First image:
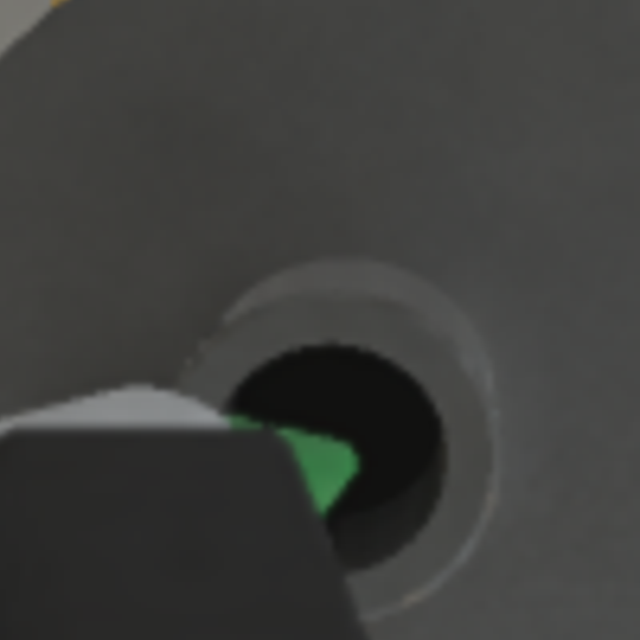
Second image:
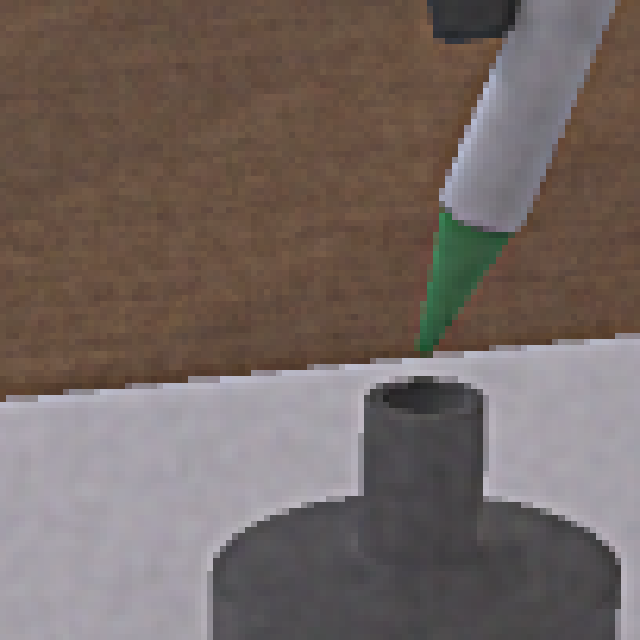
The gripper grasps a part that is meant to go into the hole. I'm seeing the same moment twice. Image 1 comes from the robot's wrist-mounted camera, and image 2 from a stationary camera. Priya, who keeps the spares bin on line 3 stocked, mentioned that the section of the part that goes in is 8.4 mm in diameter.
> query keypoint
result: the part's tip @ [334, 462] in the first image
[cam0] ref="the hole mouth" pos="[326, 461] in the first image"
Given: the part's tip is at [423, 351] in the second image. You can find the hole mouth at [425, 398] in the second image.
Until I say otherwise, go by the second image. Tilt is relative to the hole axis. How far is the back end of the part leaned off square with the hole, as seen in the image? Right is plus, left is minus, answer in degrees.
18°

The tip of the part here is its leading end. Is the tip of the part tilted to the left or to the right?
The tip is tilted to the left.

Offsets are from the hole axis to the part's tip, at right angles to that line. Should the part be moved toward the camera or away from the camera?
away from the camera

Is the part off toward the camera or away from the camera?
toward the camera
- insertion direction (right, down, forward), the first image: [0.25, -0.22, 0.94]
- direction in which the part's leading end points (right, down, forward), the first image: [0.54, -0.21, 0.82]
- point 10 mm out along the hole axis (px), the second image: [429, 316]
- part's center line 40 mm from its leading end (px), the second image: [553, 37]
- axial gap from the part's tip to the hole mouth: 5.9 mm
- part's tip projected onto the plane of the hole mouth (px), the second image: [421, 400]
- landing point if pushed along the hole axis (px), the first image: [338, 443]
